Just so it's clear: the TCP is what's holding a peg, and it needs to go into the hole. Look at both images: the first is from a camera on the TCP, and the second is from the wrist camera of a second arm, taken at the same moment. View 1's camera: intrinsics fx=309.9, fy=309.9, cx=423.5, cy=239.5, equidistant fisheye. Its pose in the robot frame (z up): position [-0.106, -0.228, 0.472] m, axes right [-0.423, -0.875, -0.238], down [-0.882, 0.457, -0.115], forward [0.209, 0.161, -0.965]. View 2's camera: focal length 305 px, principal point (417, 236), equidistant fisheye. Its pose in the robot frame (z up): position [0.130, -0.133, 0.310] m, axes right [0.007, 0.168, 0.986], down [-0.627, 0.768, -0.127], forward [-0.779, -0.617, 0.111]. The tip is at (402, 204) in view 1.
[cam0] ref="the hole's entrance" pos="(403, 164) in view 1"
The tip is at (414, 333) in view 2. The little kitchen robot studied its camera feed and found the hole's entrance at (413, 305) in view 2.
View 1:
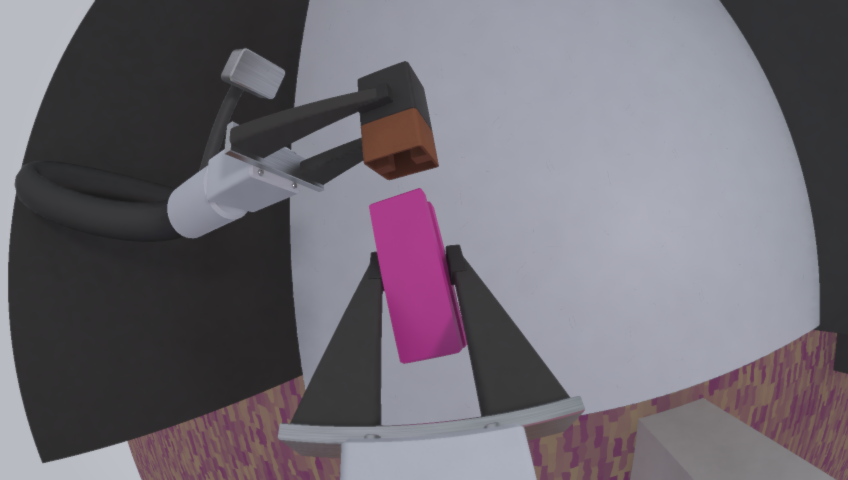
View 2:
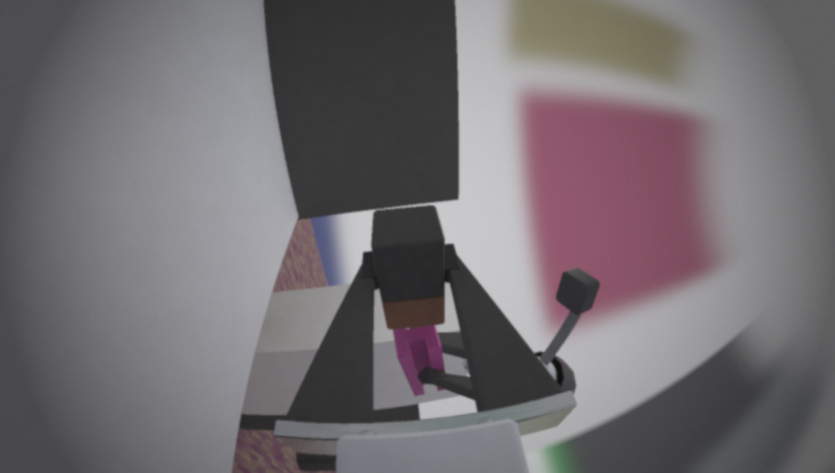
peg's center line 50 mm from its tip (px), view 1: (423, 298)
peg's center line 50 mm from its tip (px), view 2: (424, 365)
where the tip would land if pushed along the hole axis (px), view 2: (412, 310)
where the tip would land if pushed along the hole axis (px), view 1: (397, 167)

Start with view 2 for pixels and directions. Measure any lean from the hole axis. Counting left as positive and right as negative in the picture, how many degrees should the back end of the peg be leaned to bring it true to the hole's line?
4.9°

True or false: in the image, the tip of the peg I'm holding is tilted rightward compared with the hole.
False

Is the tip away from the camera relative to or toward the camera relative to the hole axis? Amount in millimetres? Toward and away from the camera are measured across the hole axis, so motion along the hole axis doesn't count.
toward, 3.7 mm

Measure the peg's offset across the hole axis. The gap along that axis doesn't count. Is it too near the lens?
Yes

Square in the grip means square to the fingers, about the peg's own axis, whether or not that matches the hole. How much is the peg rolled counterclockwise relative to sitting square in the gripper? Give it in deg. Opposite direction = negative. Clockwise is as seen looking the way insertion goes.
14.9

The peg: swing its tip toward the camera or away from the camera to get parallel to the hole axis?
away

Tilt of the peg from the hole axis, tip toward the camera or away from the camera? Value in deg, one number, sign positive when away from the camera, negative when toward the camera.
-6.1

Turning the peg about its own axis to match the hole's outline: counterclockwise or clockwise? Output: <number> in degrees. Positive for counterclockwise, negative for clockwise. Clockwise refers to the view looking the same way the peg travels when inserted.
5.1

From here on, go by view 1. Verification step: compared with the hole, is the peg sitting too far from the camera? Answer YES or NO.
YES
